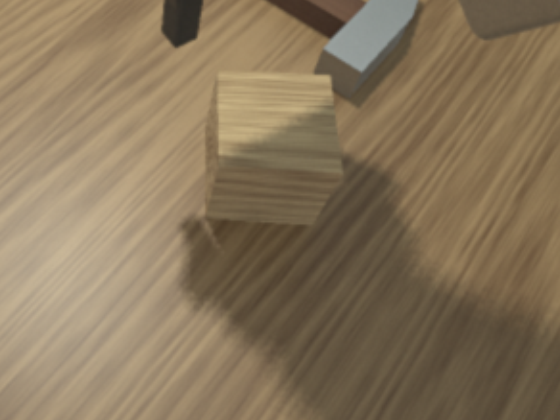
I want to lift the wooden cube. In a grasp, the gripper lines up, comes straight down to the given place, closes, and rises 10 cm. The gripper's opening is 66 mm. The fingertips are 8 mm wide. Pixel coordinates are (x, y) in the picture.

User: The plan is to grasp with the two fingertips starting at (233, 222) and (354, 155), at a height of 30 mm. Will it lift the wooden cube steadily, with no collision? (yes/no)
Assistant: no
